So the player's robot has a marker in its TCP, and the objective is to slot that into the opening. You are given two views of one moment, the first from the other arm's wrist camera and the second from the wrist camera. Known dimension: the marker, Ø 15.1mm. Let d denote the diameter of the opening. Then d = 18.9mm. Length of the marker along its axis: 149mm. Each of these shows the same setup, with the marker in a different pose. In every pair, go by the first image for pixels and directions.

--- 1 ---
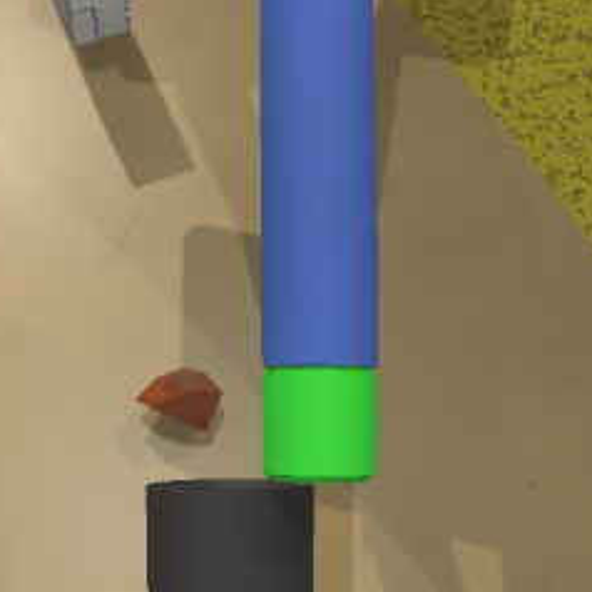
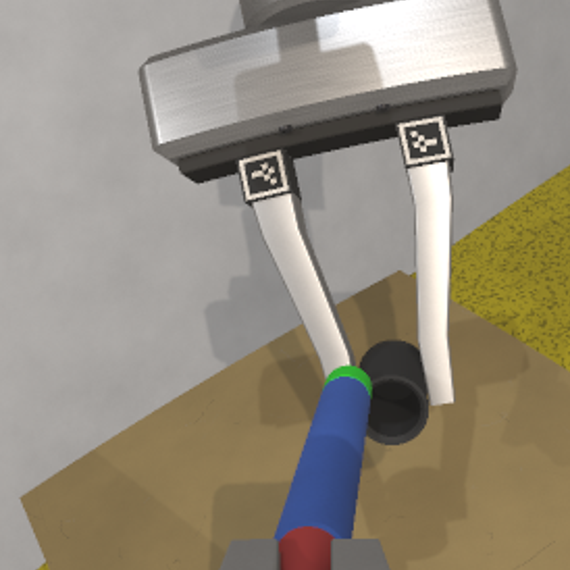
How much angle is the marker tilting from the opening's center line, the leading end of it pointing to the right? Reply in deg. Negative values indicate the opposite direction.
0
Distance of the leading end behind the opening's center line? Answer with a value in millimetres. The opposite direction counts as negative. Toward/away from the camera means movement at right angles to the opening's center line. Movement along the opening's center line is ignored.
-11
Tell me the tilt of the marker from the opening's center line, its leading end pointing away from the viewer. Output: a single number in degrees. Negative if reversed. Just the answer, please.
0
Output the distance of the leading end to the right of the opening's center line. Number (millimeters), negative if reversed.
12
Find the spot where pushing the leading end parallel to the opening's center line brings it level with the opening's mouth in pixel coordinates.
(319, 490)

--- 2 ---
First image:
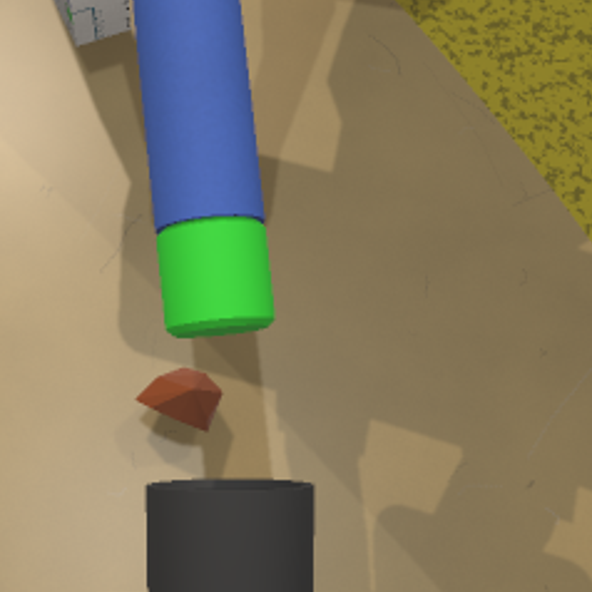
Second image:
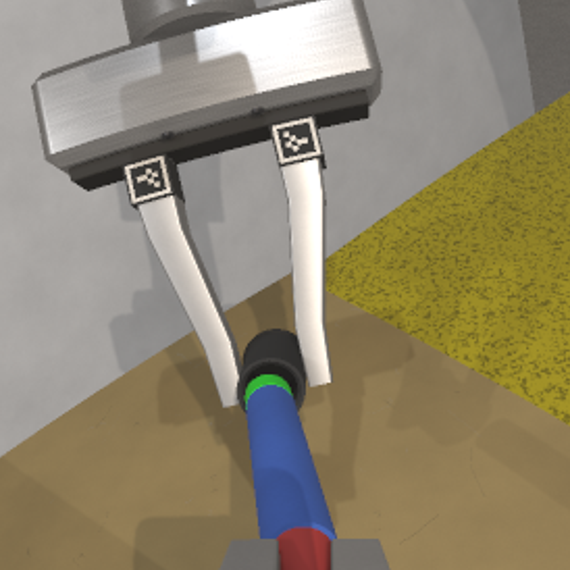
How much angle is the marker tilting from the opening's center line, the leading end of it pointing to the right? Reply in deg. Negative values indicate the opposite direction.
6
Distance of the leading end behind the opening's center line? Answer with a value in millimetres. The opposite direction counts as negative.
-4
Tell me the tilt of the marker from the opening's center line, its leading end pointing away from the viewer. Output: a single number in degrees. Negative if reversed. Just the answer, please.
-1
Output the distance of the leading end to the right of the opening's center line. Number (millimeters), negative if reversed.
-1
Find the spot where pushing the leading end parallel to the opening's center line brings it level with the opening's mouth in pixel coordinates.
(221, 486)

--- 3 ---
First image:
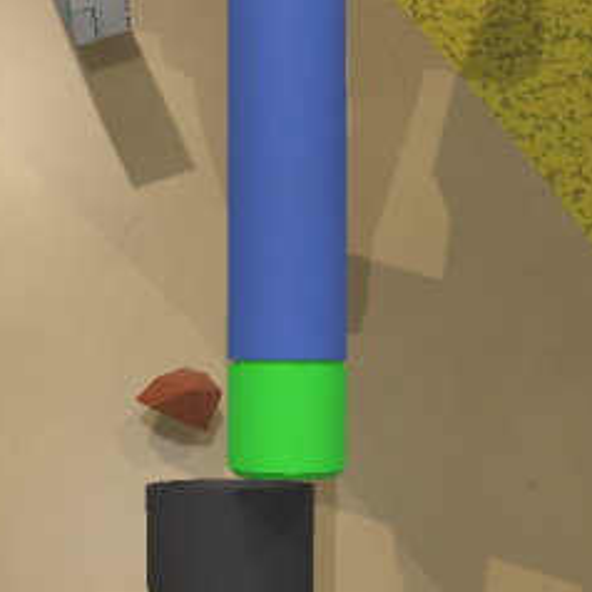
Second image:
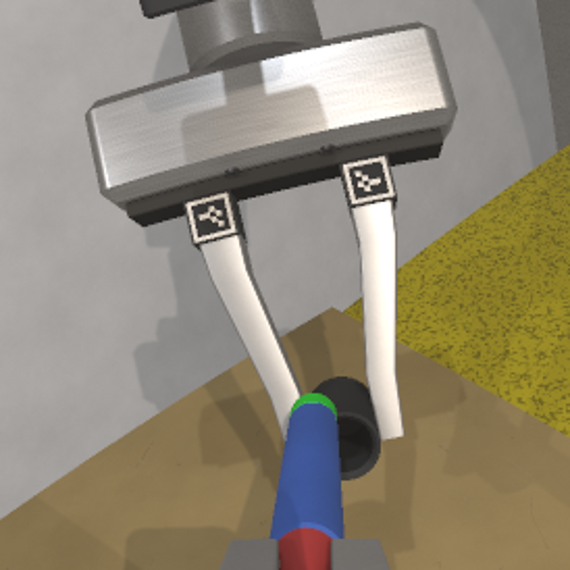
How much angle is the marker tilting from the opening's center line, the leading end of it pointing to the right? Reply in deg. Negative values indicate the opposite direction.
0
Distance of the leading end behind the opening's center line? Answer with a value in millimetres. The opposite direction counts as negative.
-13
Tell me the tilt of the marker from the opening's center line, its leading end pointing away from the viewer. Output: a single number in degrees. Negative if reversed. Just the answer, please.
2
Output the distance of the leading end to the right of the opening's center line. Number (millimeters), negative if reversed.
8
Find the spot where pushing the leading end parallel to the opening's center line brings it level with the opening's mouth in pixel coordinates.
(286, 492)

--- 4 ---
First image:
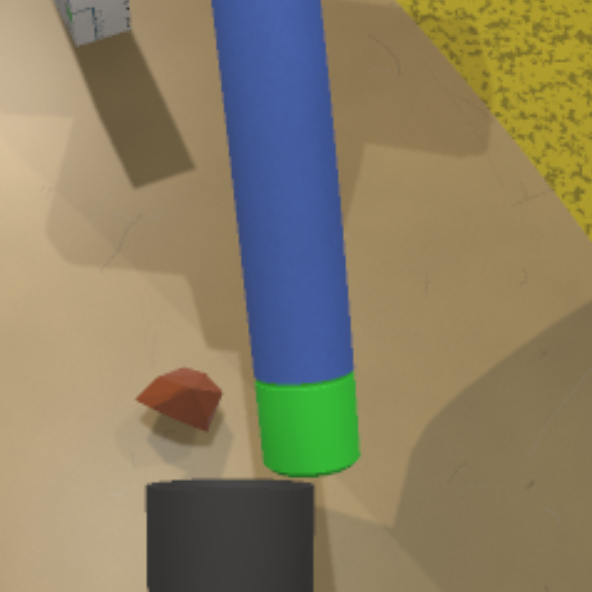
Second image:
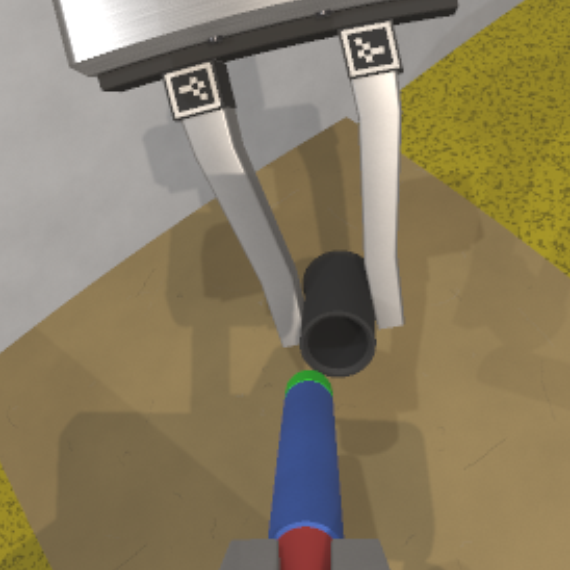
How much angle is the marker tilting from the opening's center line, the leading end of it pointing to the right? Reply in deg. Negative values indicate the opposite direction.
6
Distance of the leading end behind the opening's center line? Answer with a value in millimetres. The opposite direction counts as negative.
14
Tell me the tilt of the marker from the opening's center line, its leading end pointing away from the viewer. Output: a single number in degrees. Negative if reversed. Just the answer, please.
16
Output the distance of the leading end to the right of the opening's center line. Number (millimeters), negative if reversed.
12
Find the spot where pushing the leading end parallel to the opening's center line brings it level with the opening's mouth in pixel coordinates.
(312, 478)

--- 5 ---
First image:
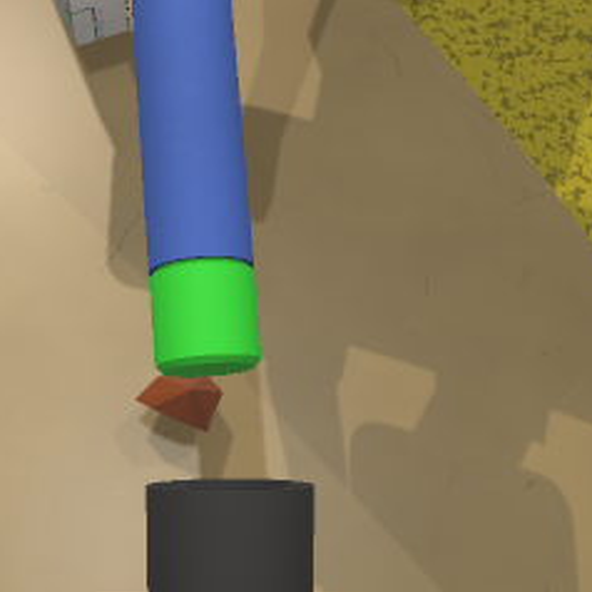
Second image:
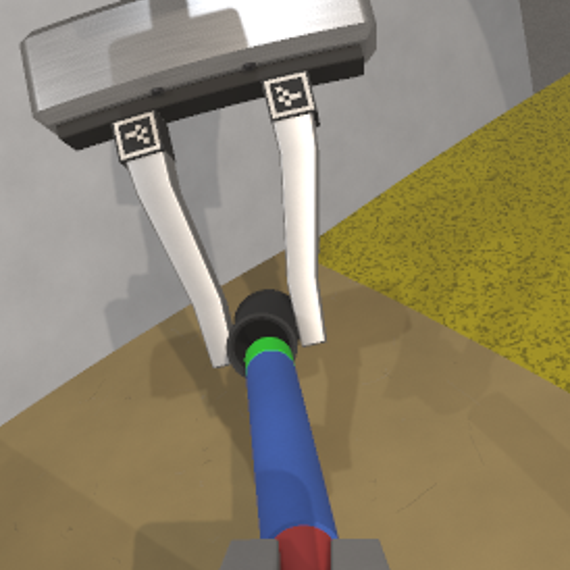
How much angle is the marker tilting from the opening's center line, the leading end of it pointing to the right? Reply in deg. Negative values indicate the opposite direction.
4
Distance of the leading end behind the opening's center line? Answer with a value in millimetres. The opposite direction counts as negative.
1
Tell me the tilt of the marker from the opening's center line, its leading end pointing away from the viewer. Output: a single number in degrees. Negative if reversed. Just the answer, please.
-6
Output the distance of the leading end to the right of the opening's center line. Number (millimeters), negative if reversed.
-3
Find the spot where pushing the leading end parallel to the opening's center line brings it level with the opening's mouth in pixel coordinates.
(209, 483)

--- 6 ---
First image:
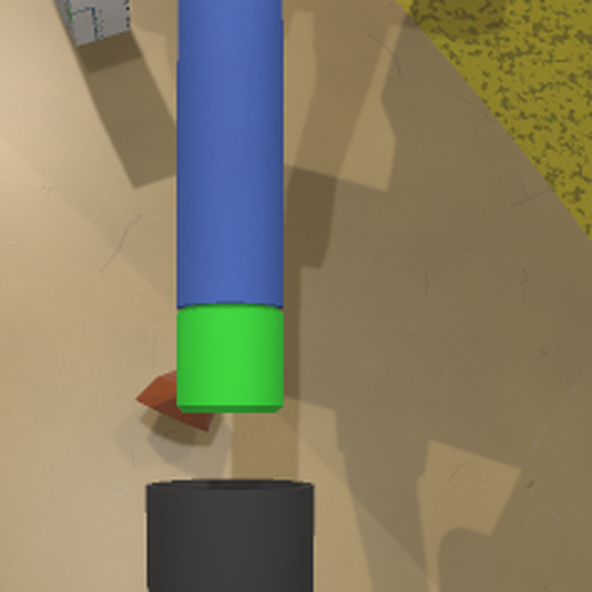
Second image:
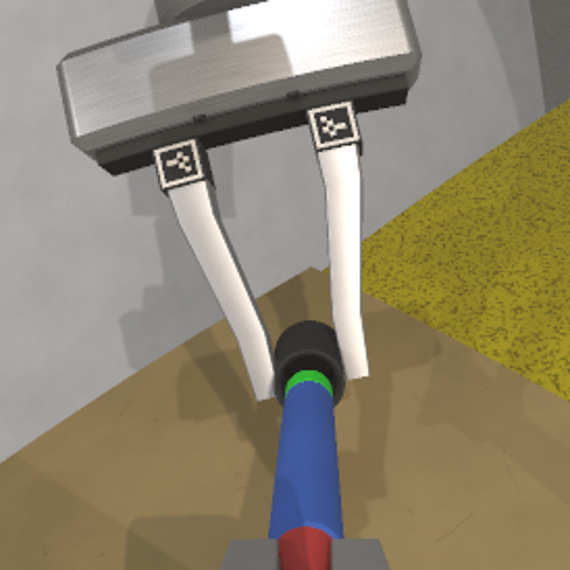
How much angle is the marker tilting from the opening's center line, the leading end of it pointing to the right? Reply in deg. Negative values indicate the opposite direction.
0
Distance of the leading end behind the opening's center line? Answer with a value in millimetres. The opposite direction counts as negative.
0
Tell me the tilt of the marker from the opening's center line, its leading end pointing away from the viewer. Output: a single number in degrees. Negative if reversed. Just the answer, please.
0
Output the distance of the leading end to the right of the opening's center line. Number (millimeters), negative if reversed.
0
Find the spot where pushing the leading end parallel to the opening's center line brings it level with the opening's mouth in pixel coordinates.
(230, 484)
